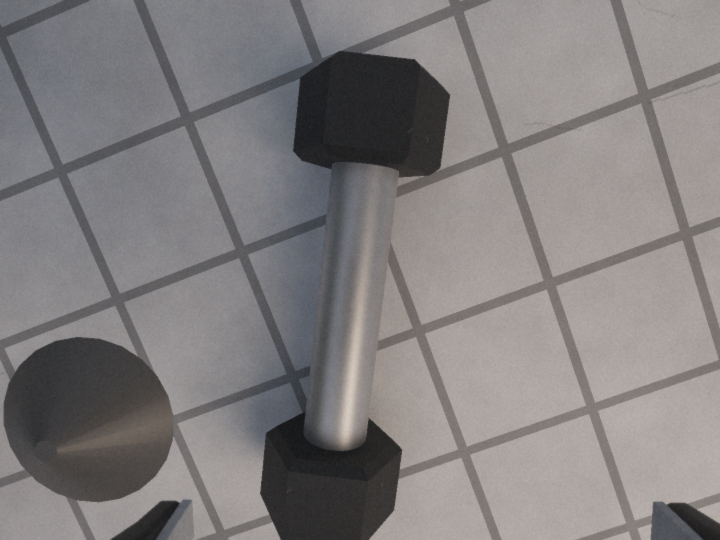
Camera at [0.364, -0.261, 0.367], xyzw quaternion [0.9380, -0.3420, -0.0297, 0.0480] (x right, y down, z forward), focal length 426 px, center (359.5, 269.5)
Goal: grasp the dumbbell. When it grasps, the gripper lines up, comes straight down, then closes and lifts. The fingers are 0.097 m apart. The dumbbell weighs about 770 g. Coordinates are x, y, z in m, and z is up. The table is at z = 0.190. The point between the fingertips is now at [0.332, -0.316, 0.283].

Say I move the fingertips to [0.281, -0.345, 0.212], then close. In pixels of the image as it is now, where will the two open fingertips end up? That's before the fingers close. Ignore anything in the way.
[223, 523] and [469, 524]

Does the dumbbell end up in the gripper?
No.
